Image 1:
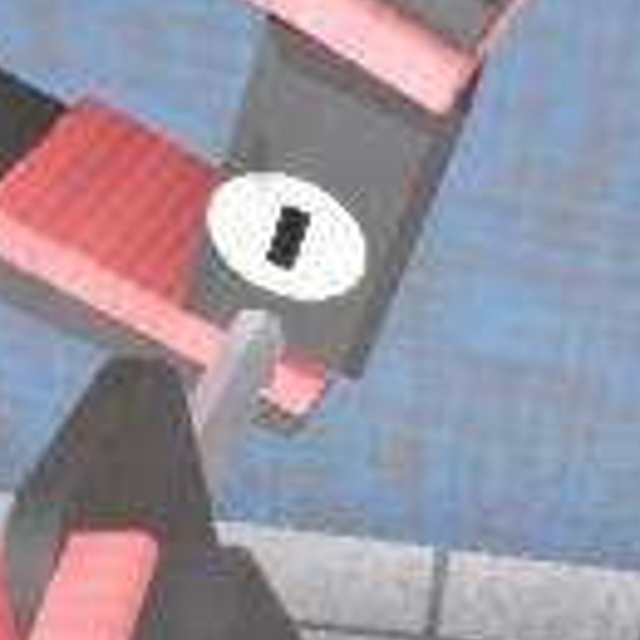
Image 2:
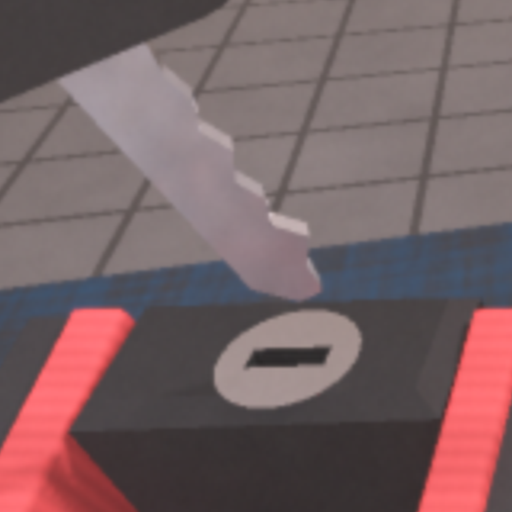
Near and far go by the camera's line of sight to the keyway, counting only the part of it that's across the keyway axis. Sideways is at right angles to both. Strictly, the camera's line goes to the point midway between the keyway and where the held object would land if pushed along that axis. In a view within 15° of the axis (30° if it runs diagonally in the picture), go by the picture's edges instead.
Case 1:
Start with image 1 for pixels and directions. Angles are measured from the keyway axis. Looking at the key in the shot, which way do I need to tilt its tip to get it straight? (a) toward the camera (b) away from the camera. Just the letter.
a

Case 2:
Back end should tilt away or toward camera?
away

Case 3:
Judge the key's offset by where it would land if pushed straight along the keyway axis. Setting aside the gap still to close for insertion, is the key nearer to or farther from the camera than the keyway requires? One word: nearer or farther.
farther

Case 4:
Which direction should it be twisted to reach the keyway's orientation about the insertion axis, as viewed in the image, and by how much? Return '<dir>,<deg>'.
clockwise,24

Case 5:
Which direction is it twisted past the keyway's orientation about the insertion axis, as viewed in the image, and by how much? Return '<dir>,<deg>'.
counterclockwise,24

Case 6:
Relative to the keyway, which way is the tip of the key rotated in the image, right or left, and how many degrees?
Right, 4 degrees

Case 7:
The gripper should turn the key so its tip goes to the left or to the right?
So the tip goes to the left.

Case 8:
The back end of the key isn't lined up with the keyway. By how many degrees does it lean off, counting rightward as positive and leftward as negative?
-4°

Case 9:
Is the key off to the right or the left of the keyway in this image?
The right

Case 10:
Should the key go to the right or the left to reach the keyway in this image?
The left
